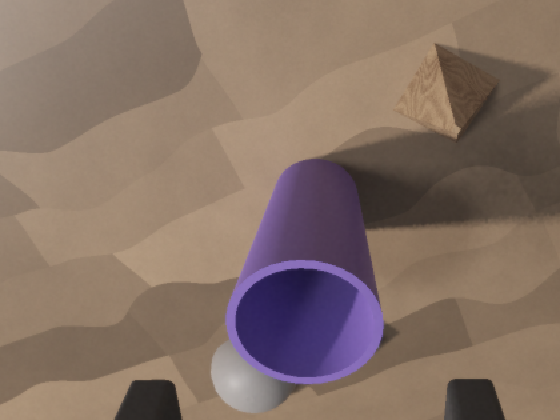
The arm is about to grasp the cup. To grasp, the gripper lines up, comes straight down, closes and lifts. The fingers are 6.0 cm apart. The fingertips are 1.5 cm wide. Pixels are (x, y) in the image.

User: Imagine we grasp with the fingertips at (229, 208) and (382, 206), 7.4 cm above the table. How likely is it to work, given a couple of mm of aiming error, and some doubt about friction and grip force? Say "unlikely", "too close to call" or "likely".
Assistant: unlikely
